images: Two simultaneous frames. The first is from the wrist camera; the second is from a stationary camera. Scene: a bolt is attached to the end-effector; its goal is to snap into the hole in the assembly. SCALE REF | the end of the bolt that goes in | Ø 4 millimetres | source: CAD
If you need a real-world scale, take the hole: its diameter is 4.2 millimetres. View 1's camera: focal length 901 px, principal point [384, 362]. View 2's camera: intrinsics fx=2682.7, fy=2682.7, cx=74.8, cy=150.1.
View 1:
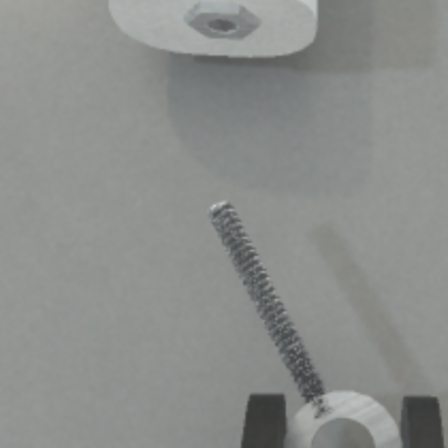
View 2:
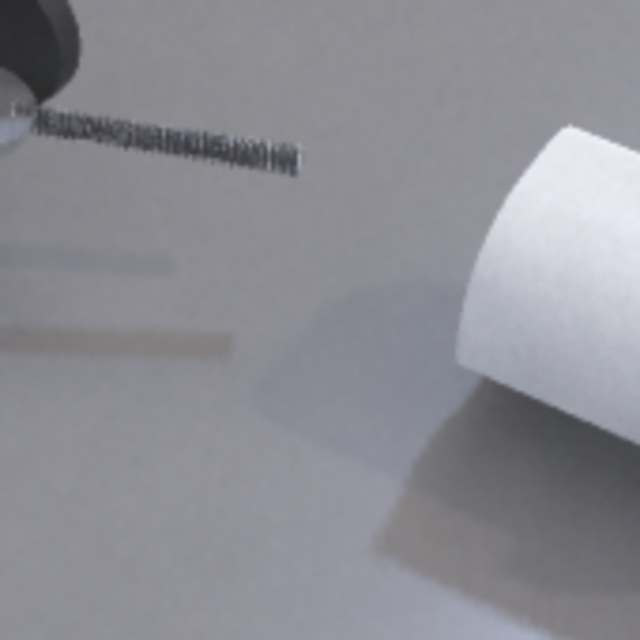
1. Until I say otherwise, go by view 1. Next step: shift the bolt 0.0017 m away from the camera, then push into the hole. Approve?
No. That move goes the wrong way. Tilt the bolt's tail end 27 degrees left and 9 degrees away from the camera, pivoting on its tip. Shift the bolt 0.0017 m towards the camera. Then guide it straight in.
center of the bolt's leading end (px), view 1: [218, 206]
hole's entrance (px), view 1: [222, 26]
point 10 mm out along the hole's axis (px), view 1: [220, 96]
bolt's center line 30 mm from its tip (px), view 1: [314, 394]
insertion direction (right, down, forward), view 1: [0.02, -1.00, 0.05]
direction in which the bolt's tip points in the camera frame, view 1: [-0.46, -0.88, 0.09]
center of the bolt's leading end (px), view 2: [300, 161]
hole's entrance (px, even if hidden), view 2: [504, 235]
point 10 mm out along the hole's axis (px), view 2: [423, 201]
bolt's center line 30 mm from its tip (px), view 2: [40, 121]
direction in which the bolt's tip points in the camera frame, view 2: [0.99, 0.15, 0.04]
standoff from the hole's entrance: 0.0254 m
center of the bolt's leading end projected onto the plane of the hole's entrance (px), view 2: [502, 247]
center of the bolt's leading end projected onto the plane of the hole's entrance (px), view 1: [223, 31]
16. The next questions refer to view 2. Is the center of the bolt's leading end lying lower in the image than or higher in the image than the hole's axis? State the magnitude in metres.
lower, 0.0013 m
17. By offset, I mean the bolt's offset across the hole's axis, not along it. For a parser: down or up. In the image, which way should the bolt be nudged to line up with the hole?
up
